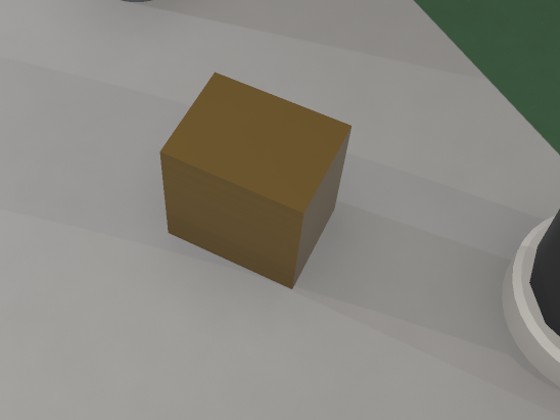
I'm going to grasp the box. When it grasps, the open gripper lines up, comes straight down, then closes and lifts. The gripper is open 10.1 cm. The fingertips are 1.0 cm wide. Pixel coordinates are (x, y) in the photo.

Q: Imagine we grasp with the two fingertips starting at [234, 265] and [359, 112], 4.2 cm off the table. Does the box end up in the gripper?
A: Yes
